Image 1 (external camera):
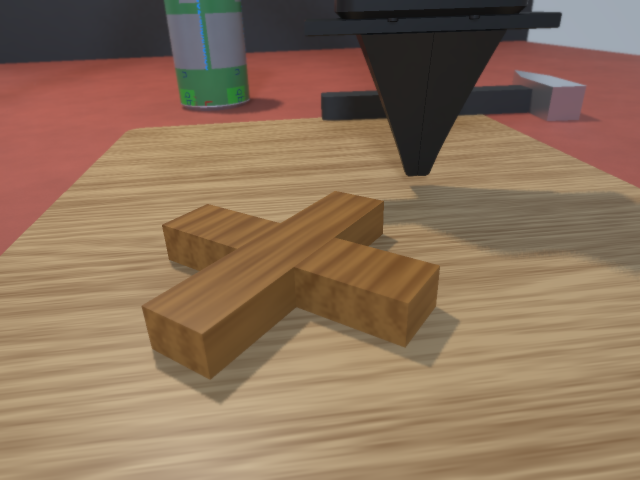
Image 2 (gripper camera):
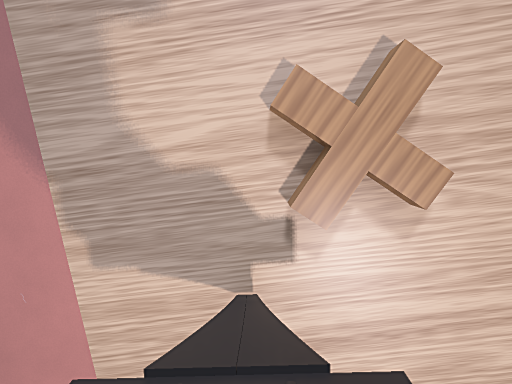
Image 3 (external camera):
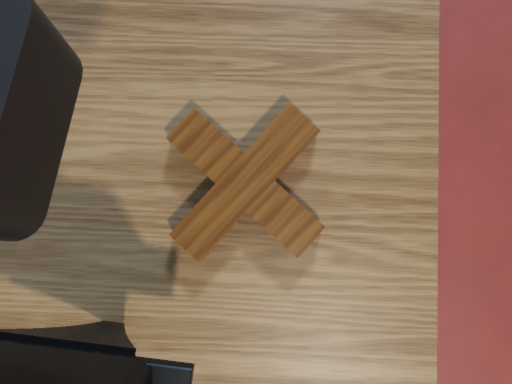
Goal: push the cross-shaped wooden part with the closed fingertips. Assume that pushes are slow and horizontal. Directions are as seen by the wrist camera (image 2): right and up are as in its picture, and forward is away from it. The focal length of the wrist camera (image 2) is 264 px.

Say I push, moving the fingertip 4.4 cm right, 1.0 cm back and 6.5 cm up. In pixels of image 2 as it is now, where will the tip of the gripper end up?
(327, 185)

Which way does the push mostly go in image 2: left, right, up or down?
up

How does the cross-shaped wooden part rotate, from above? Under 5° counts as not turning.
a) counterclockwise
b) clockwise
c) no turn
c

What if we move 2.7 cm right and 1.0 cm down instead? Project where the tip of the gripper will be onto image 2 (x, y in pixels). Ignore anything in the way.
(293, 313)
